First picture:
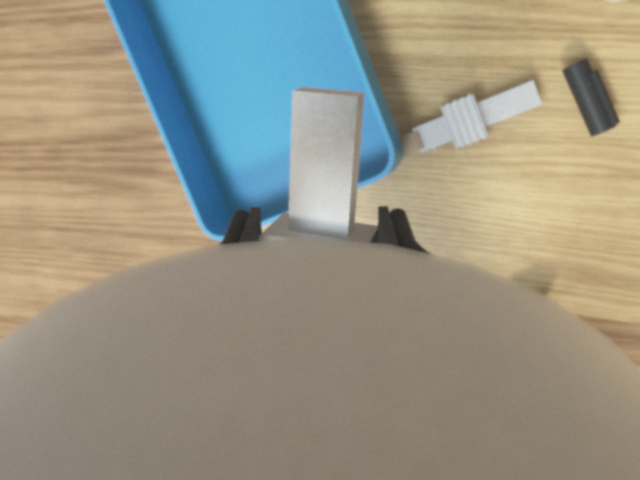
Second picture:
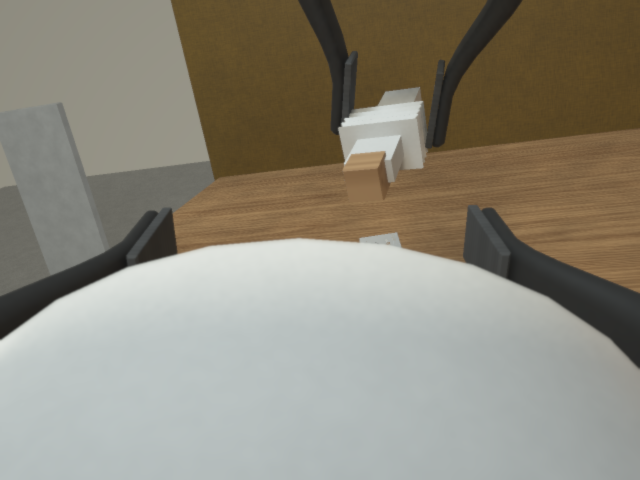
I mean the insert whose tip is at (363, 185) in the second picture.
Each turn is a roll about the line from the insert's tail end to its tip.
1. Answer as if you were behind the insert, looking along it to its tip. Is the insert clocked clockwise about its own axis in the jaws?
yes
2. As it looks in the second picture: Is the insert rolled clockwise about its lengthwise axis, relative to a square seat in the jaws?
no
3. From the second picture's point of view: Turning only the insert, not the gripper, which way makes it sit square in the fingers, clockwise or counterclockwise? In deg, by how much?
15 degrees clockwise
